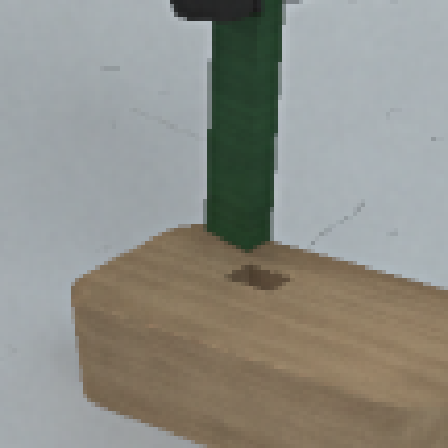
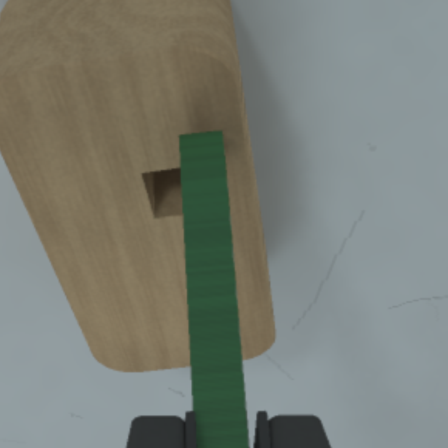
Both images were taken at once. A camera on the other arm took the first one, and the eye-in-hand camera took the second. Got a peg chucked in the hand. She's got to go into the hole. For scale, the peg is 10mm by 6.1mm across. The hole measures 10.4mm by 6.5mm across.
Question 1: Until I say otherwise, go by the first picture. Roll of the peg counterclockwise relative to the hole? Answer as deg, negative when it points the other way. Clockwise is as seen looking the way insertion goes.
-2.9
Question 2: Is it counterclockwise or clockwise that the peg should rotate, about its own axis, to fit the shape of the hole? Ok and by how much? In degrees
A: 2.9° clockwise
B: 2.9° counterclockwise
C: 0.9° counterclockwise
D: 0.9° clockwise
B
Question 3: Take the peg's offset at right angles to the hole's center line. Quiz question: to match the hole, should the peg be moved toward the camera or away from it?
Toward it
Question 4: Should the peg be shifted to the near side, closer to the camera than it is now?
Yes
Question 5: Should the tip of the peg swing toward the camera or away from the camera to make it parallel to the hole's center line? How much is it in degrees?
toward, 6.4°
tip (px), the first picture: (238, 237)
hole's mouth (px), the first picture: (258, 277)
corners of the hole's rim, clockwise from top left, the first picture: (223, 277), (247, 263), (294, 277), (270, 291)
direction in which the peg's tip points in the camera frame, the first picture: [-0.08, 0.82, 0.57]
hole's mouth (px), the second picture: (168, 194)
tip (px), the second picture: (203, 151)
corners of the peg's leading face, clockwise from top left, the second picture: (182, 134), (218, 130), (223, 168), (189, 171)
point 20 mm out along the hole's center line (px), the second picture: (171, 297)
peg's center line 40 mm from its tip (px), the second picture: (221, 415)
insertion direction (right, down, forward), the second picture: [-0.01, -0.78, 0.62]
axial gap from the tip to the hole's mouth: 2.3 mm
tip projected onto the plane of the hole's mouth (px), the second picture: (202, 140)
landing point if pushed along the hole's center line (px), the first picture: (239, 249)
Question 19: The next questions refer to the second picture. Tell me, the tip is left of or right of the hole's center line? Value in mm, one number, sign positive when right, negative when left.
5.5
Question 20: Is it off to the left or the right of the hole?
right
